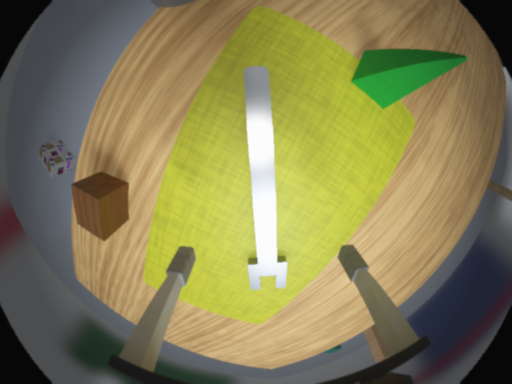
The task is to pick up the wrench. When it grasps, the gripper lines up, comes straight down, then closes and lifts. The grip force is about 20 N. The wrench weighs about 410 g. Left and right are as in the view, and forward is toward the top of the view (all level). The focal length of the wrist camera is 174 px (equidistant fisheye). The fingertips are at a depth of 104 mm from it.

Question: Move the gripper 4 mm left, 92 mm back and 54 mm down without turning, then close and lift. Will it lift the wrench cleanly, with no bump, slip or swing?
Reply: No.

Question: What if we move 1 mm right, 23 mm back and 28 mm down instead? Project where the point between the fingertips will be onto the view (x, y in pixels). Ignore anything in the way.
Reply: (266, 254)
